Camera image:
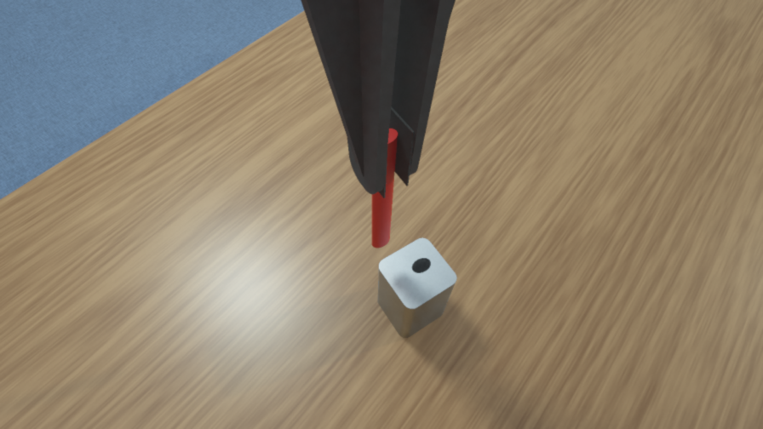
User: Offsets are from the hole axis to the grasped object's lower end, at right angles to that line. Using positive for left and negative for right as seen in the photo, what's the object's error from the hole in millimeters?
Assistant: +22 mm

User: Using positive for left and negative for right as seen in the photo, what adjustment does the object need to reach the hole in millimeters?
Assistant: -22 mm
